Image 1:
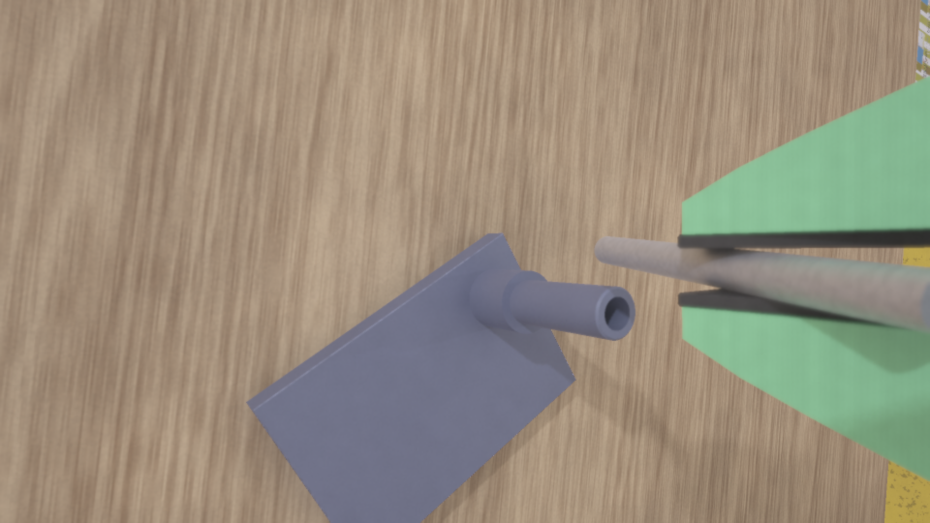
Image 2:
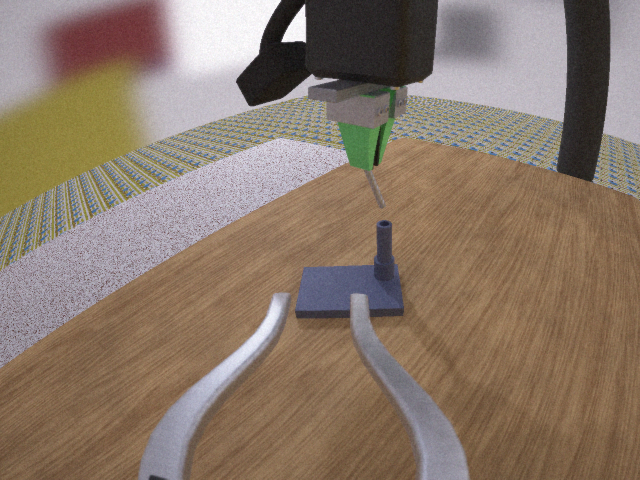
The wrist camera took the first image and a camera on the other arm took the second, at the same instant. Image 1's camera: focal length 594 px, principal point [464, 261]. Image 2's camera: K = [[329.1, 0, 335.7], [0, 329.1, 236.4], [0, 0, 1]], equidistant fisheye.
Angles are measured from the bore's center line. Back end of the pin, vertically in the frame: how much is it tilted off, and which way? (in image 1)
5°, down
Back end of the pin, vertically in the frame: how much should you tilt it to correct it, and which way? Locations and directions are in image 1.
5°, up
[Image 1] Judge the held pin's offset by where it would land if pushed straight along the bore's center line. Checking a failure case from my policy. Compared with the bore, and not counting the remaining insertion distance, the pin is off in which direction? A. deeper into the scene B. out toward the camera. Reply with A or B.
B
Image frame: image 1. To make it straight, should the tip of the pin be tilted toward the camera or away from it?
The tip should be tilted 21° toward the camera.
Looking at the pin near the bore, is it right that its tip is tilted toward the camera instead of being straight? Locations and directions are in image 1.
No
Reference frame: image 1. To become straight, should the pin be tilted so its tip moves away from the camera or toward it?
It should be tilted so its tip moves toward the camera.
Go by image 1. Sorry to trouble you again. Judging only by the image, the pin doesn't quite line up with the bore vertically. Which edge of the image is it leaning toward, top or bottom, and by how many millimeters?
Top, 11 mm
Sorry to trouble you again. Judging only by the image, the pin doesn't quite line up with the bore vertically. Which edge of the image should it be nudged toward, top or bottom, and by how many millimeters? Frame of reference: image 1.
Bottom, 11 mm
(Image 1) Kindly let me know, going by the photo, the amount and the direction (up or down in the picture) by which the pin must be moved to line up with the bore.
Down, 11 mm
